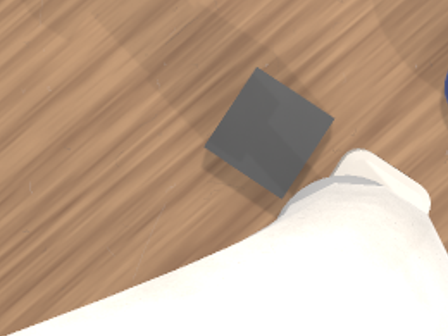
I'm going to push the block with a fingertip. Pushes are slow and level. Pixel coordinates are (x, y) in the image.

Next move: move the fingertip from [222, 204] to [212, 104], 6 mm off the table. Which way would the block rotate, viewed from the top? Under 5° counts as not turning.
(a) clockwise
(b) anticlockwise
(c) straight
a
